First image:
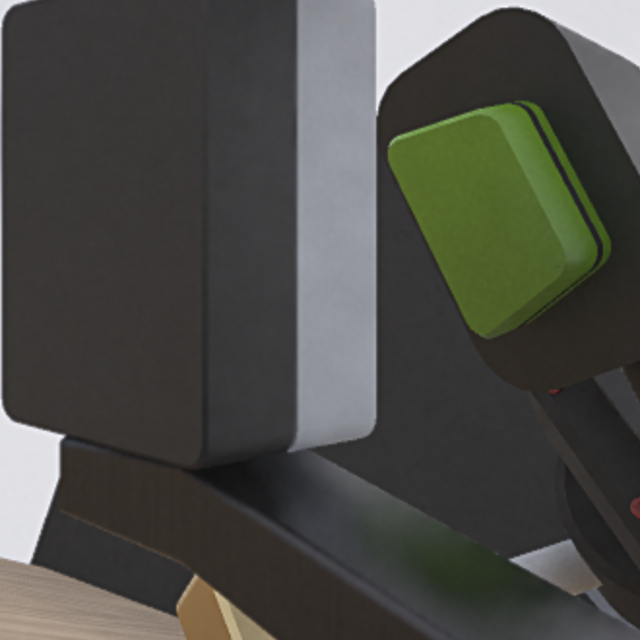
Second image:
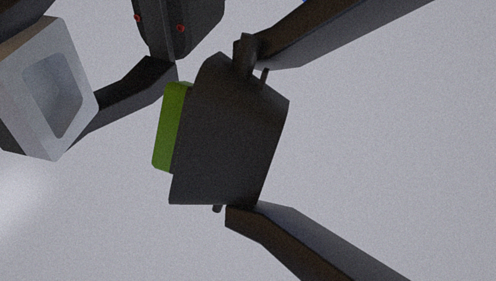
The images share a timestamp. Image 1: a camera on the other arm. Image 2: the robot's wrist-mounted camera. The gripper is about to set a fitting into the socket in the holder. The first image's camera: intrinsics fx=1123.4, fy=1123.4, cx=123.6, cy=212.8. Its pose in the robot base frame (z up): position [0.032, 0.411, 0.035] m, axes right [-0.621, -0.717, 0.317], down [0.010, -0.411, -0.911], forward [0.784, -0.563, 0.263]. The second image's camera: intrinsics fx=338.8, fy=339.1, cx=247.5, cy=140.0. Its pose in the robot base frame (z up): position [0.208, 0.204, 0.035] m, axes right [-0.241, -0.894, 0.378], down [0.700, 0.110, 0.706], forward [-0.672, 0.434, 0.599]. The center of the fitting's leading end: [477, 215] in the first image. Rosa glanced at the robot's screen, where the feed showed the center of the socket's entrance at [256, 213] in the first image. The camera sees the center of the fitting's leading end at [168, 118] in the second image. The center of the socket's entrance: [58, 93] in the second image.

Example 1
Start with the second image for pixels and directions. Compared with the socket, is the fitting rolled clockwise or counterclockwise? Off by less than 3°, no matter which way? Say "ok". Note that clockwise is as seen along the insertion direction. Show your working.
Across its leading end, its midline runs from [161, 154] to [175, 78]
Matched to the socket, that would run from [168, 145] to [168, 86]
So it's rolled about 24° clockwise
Final answer: Clockwise
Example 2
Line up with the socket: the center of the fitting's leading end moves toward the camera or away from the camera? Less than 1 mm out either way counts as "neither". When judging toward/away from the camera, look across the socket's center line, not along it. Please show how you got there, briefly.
The second image: leading end at [168, 118], socket at [58, 93]
The first image: leading end at [477, 215], socket at [256, 213]
Let g be the gap along the axis, d the offset away from the second image's camera, and s the offset downward in the second image
s ≈ 1.6 mm
In the second image it looks 35.7 mm out along the axis: 0.78 g + 0.62 d = 35.7
In the first image it looks 0.3 mm across the axis (down is positive): -0.72 d - 0.69 s = 0.3
Solving: g = 47.3 mm, d = -2.0 mm
Final answer: Away
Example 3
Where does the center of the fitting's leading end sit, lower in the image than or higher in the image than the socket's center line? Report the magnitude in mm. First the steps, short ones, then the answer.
Leading end at [168, 118], socket at [58, 93]
Gap along the axis ≈ 47.2 mm
Pushed straight in, it lands at [53, 96]
Its miss has a component of 4.0 px down in the image
Scale that way ≈ 2.57 px/mm
Offset = 4.0 / 2.57 = 1.6 mm
Final answer: Lower, 1.6 mm
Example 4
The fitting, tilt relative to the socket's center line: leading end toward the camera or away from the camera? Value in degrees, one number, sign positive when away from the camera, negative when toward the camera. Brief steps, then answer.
If it were straight, the fitting would be seen about 68° from end-on
It's seen about 74° from end-on
Its back end leans 74 - 68 = 6° away from the camera, so its leading end points toward the camera
Final answer: -6
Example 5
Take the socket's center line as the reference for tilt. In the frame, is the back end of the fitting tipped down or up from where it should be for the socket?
down
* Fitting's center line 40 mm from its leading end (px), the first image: [614, 175]
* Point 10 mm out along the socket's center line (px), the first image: [314, 213]
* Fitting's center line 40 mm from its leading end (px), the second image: [272, 152]
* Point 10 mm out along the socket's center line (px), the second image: [81, 97]
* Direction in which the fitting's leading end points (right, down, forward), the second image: [-0.95, -0.31, 0.03]
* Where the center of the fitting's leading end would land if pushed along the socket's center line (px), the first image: [240, 216]
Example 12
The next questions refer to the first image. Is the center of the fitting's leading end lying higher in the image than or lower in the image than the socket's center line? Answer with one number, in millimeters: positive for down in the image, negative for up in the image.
+0.3
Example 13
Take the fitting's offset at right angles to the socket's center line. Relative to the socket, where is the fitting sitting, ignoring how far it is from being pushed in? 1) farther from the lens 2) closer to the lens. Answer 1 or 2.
1
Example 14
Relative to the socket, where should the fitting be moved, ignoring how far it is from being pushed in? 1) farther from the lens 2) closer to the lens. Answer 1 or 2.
2
